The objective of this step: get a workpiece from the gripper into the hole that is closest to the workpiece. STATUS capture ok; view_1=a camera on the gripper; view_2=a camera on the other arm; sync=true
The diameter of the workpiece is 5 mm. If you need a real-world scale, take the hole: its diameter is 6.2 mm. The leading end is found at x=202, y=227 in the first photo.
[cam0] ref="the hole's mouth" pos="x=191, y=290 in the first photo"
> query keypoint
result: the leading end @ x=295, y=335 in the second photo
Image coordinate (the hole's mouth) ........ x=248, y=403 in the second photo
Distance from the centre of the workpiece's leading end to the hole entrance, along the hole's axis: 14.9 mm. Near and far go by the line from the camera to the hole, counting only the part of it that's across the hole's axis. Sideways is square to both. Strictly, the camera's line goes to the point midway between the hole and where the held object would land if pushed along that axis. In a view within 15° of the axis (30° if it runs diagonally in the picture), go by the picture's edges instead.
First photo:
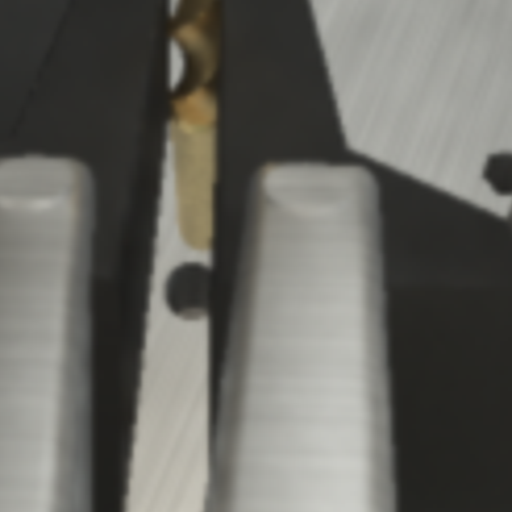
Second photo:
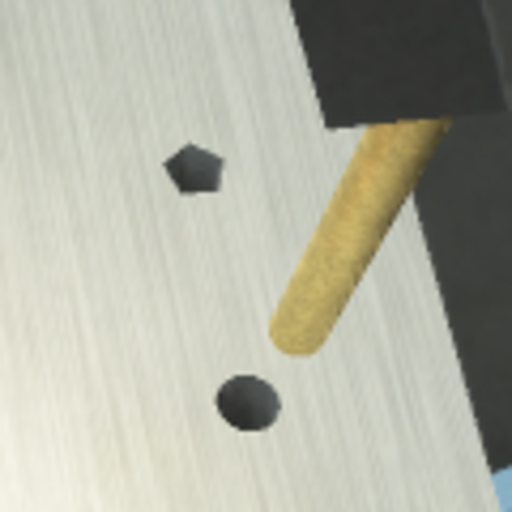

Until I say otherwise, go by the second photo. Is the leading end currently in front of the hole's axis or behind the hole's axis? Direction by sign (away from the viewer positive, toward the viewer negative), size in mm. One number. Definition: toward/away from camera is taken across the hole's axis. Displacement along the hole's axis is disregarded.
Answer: -2

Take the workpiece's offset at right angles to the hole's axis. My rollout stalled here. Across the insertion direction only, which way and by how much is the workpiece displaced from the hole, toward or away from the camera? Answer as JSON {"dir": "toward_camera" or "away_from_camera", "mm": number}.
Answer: {"dir": "toward_camera", "mm": 2}
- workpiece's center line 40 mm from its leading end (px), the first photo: x=195, y=58
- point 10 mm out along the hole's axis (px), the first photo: x=190, y=261
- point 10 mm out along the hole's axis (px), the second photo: x=278, y=344
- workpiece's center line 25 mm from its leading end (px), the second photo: x=403, y=132
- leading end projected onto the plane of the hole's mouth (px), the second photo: x=248, y=424
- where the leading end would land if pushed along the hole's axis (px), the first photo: x=204, y=273
